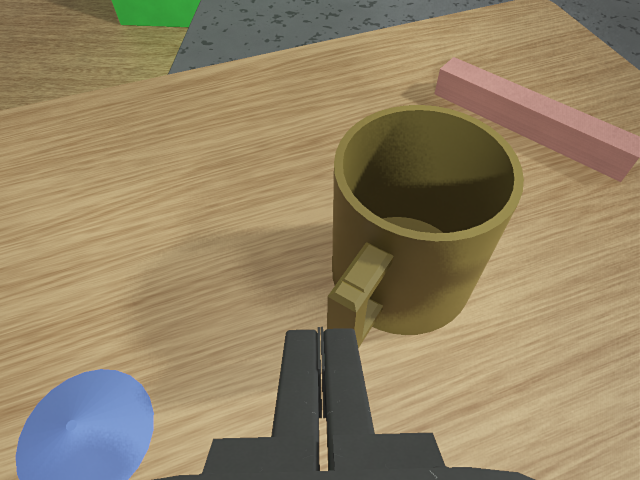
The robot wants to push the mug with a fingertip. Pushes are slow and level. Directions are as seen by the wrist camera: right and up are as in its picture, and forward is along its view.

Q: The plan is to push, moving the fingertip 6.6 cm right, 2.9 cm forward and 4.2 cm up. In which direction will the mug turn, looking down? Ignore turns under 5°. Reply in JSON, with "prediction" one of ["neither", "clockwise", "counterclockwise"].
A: {"prediction": "counterclockwise"}

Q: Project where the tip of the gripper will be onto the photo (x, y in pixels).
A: (493, 220)

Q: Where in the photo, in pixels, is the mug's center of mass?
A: (404, 242)

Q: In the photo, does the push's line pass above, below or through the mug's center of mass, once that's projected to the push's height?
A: Below it

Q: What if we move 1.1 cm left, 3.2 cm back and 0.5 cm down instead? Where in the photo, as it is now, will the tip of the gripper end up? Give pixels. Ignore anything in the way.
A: (277, 398)

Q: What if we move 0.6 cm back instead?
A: (320, 353)
